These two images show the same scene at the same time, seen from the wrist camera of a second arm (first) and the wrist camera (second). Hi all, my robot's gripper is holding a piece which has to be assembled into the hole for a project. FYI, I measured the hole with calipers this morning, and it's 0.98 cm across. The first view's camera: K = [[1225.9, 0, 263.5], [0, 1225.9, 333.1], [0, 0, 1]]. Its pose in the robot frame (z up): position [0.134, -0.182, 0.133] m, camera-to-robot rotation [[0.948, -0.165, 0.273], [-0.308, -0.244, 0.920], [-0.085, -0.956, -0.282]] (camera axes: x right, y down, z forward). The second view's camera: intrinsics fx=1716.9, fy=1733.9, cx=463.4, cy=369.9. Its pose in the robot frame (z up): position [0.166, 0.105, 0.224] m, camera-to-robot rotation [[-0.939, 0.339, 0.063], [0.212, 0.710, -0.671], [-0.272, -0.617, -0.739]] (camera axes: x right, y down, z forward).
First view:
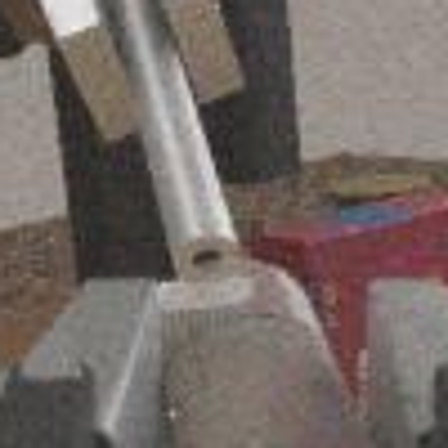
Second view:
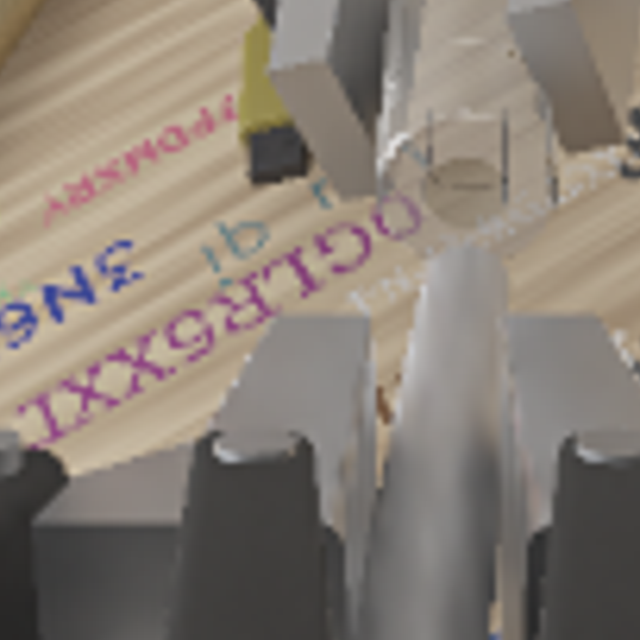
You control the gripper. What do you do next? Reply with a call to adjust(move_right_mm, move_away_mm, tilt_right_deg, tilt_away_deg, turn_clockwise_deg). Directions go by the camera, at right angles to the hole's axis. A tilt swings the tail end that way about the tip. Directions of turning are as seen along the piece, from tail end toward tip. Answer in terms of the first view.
adjust(0.1, 1.5, -1, 19, 0)
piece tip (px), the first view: (207, 260)
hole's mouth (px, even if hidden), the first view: (230, 334)
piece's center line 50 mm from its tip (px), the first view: (150, 60)
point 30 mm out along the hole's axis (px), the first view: (203, 243)
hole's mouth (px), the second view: (466, 194)
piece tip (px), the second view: (466, 287)
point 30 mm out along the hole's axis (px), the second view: (467, 358)
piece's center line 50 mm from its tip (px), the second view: (441, 476)
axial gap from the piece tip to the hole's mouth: 20.1 mm
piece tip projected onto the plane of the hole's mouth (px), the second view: (466, 182)
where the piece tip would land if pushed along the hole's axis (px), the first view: (226, 324)
